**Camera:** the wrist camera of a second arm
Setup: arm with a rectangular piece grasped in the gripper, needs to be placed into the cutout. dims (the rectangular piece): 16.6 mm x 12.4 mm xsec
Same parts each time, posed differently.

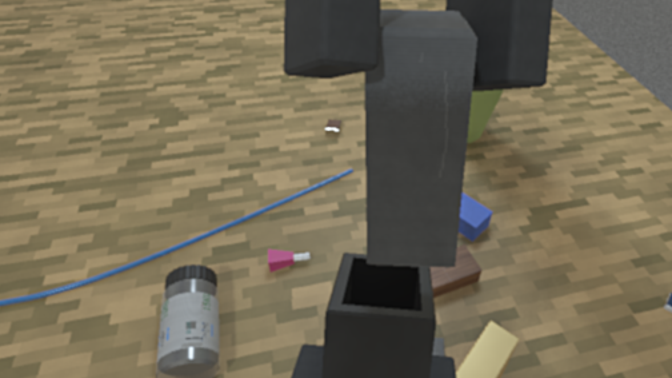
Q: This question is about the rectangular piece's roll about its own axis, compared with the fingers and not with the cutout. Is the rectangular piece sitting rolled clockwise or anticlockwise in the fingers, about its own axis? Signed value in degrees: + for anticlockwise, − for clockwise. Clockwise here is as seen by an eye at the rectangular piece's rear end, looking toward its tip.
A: -27

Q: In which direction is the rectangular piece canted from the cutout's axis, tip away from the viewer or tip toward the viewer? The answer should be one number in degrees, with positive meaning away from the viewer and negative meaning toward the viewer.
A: 11

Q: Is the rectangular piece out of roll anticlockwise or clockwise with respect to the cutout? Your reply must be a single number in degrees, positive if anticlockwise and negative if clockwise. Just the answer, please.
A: 0
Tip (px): (411, 236)
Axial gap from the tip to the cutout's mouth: 11 mm

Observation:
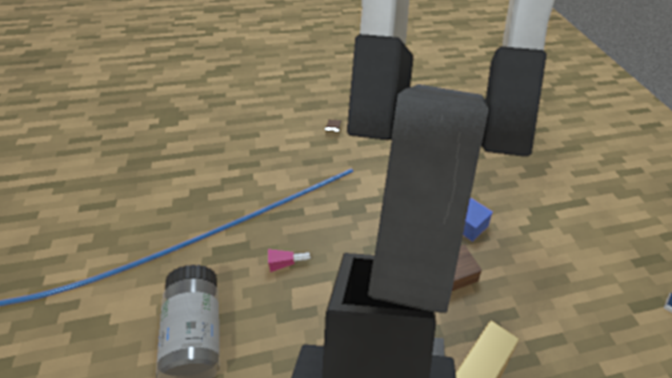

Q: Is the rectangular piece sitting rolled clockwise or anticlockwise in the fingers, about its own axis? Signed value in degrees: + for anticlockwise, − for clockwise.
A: 0

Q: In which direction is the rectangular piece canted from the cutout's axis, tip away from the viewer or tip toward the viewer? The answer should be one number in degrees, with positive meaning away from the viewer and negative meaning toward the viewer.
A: 0

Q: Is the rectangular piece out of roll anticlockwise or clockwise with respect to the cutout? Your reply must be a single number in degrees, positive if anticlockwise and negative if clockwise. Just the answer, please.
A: -8
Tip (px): (413, 283)
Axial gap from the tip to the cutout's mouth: 1 mm

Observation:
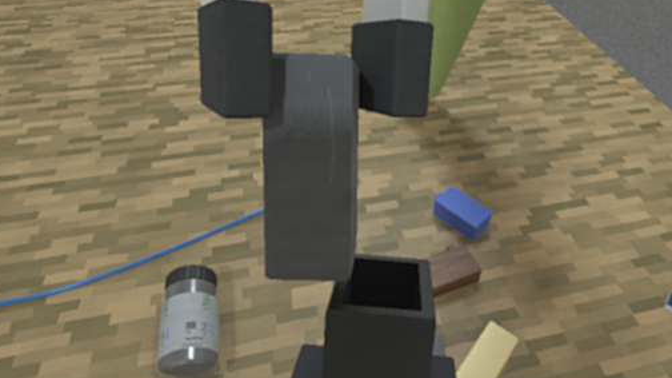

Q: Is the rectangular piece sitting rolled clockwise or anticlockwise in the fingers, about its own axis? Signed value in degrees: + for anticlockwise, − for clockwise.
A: -29

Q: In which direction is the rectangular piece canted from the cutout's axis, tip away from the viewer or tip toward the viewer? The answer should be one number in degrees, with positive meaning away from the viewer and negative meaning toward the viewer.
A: -7

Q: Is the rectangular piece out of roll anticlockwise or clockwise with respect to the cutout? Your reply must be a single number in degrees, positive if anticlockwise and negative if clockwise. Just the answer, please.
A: 2
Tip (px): (316, 263)
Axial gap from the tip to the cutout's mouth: 4 mm

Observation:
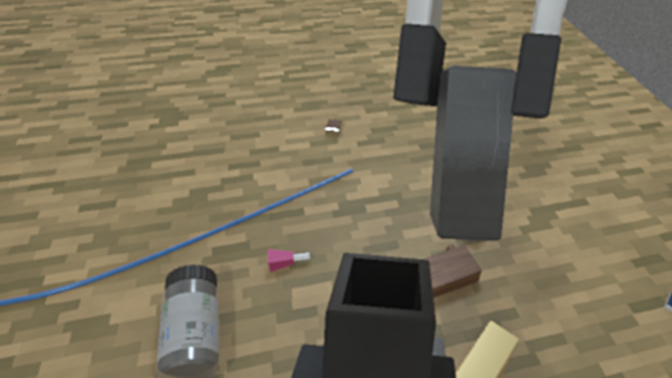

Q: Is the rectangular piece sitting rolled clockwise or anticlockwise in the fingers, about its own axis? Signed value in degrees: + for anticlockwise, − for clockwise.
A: 15

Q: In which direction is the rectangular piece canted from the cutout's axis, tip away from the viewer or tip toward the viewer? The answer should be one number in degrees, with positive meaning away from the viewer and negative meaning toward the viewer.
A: -6

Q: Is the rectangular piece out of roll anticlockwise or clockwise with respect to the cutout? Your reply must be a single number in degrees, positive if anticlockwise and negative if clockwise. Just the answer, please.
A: 2
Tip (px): (462, 229)
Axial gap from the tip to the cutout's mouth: 4 mm

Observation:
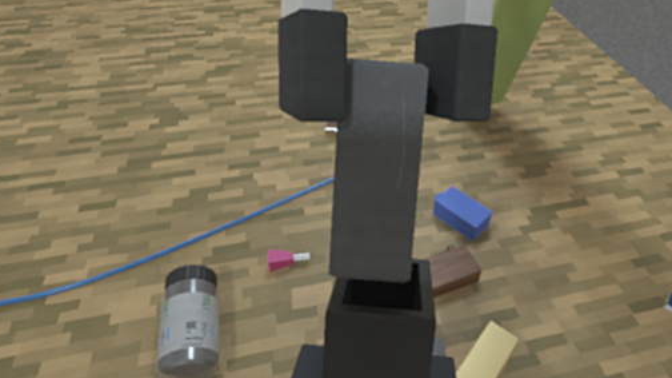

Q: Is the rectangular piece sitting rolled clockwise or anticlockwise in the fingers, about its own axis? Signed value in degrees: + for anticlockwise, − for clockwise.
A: -23

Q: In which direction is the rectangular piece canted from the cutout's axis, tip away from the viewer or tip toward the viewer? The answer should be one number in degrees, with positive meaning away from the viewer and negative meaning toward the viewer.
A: -6

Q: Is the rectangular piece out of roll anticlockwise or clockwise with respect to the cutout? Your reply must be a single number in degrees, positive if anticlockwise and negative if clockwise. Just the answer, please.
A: 1
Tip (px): (371, 262)
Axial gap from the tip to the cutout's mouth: 4 mm

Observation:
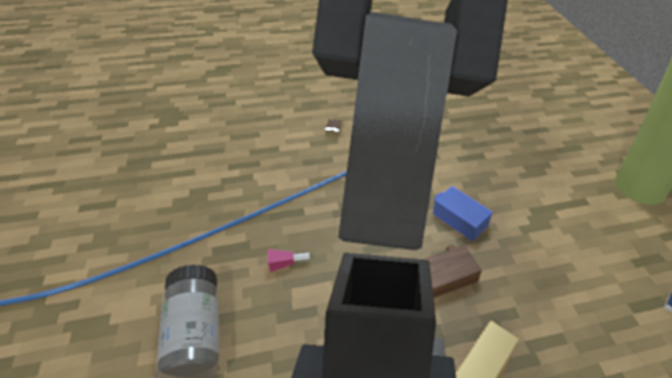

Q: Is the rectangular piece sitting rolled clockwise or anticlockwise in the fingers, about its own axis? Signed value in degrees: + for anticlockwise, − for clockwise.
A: 0

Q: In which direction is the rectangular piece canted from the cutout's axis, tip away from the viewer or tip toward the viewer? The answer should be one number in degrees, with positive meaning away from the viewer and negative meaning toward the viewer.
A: -6

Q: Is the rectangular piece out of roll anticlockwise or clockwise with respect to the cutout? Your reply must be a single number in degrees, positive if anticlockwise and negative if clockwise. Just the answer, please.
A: 3
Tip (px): (379, 231)
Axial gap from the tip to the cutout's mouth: 10 mm

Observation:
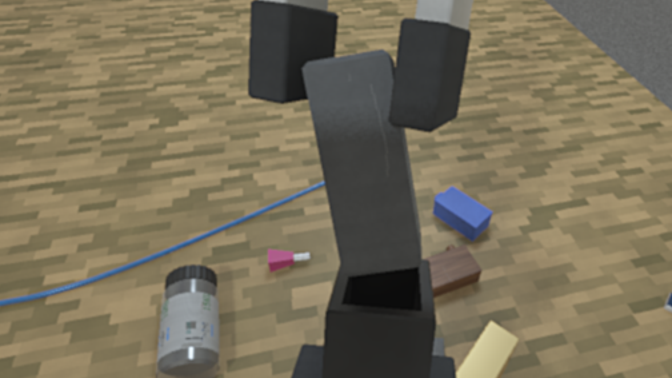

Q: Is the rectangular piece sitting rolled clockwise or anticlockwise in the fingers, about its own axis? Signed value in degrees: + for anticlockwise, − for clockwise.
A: 17

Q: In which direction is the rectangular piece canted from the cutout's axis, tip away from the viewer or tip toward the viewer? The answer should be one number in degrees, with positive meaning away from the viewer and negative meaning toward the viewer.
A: -5

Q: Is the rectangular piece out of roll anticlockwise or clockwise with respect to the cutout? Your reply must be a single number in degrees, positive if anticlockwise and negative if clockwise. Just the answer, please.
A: -1
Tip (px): (386, 254)
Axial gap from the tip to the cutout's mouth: 5 mm

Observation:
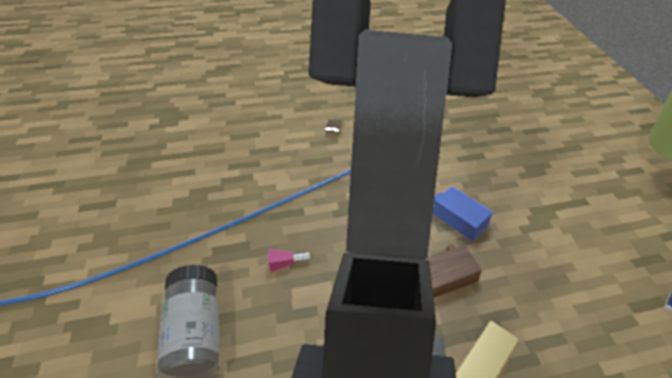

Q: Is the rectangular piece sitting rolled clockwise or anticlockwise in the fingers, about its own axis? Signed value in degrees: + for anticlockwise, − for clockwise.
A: 0

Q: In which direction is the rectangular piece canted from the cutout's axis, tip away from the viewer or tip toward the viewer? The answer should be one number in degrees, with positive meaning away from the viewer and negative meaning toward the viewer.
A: 0

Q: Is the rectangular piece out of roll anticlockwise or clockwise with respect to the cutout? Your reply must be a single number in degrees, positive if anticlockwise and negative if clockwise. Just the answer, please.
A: 0
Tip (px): (388, 237)
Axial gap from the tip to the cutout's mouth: 8 mm
